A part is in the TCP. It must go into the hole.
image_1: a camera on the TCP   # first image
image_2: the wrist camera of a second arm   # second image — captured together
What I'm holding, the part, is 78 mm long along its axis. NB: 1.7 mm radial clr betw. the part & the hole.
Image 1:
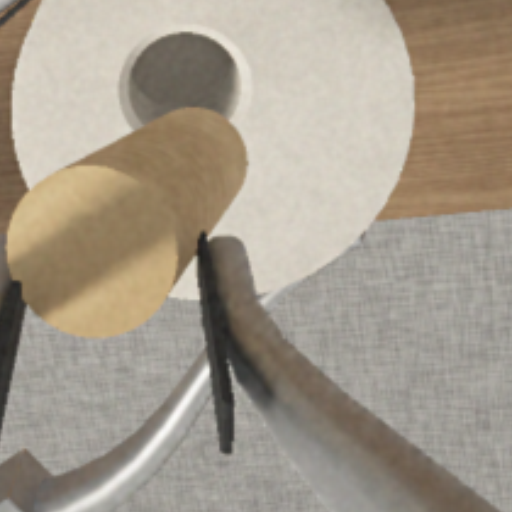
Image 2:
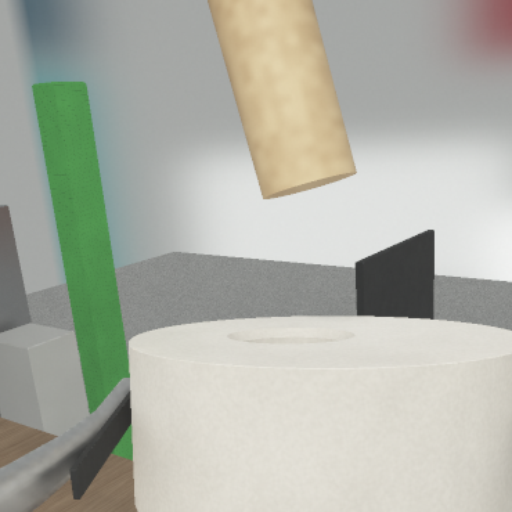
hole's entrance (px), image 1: (185, 90)
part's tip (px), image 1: (193, 161)
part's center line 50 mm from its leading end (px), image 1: (139, 209)
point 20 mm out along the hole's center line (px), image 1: (190, 117)
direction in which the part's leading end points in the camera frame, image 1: [0.21, -0.11, 0.97]
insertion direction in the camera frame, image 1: [0.02, -0.29, 0.96]
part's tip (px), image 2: (309, 186)
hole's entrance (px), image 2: (291, 334)
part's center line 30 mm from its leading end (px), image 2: (267, 28)
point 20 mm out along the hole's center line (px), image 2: (290, 235)
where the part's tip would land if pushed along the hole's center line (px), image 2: (310, 337)
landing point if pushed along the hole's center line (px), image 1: (185, 116)

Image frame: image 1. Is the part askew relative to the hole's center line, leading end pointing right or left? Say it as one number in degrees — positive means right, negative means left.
11

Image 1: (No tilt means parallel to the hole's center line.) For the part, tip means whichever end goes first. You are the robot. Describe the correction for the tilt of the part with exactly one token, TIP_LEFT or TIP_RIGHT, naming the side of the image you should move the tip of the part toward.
TIP_LEFT

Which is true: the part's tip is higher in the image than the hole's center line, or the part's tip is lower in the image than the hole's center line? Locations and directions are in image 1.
lower

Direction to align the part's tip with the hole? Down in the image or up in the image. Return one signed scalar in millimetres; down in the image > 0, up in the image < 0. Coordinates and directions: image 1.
-5

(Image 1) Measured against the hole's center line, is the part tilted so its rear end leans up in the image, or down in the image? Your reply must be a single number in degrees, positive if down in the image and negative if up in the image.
-10

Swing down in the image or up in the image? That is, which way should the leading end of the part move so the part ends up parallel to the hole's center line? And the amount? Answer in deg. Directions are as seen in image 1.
up, 10 degrees

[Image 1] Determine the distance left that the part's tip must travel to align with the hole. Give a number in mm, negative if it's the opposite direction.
0

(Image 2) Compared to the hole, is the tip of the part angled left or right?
Right.
